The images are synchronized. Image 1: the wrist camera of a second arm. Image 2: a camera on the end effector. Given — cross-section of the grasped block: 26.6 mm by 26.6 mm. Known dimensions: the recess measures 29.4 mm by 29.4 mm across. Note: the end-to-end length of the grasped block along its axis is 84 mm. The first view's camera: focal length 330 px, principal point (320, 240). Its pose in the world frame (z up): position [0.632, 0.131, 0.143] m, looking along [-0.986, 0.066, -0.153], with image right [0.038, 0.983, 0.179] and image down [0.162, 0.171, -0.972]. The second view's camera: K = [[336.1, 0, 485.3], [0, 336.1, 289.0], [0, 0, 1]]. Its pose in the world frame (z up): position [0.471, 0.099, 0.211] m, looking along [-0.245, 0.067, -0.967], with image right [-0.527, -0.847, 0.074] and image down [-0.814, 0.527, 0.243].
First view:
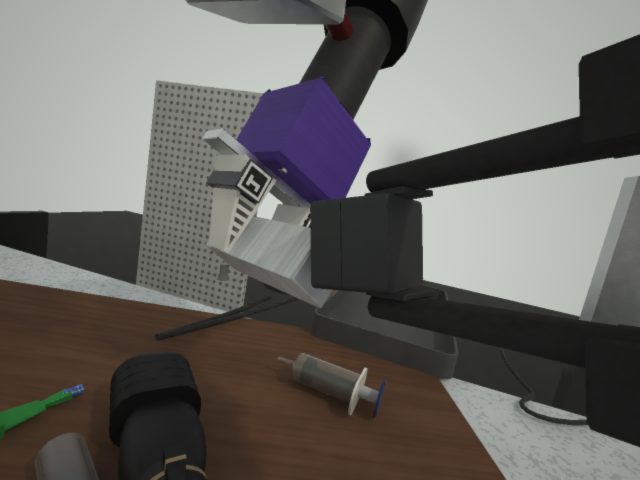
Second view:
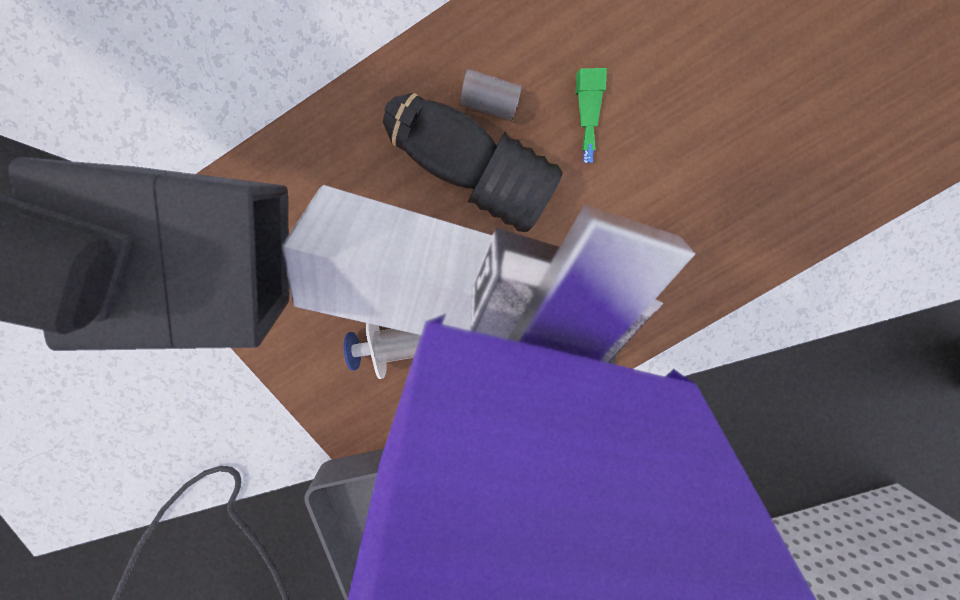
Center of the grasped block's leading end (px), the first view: (323, 271)
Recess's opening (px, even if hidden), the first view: (334, 244)
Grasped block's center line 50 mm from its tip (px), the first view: (262, 250)
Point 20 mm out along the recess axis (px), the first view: (300, 244)
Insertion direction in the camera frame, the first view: [0.81, -0.02, -0.59]
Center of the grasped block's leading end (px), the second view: (305, 245)
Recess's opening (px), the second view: (274, 257)
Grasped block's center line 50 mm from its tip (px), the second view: (465, 287)
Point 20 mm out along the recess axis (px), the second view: (356, 262)
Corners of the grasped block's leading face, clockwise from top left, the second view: (319, 188), (322, 245), (292, 301), (281, 245)
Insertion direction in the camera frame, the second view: [-0.94, -0.04, -0.34]
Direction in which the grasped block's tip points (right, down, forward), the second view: [-0.95, -0.25, -0.21]
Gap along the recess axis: 5.4 mm
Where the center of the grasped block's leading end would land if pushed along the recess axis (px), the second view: (284, 244)
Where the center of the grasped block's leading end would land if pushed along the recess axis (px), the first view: (332, 271)

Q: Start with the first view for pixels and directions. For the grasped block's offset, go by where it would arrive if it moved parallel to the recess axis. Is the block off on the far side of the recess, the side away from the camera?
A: No

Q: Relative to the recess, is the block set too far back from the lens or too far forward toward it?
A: Too far forward toward the lens, 0.9 mm.

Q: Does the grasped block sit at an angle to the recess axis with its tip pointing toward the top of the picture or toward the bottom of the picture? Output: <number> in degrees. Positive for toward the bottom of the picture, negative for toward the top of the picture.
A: +11

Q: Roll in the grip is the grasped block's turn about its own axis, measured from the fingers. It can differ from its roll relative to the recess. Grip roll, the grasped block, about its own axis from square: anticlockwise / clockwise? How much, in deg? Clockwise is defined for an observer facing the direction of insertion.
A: Anticlockwise, 11°

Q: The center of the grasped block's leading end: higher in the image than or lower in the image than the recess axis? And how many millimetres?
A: Lower, 12.3 mm

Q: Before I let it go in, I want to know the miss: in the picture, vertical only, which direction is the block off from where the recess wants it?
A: Down

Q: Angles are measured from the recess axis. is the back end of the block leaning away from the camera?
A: yes

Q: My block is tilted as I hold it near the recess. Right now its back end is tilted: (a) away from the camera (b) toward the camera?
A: a

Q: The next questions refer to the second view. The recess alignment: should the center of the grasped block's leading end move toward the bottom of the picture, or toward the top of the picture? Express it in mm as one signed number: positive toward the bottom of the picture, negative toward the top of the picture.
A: +3.9

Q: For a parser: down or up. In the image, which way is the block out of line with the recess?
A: up

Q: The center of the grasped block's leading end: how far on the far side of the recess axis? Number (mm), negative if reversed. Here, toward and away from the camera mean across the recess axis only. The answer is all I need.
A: +11.7

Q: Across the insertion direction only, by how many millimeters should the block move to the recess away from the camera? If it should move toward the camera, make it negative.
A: -11.7 mm

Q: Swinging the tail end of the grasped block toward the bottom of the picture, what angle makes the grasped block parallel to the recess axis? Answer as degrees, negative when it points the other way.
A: -11

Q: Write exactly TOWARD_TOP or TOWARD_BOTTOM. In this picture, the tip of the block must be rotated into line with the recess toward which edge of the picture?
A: TOWARD_BOTTOM
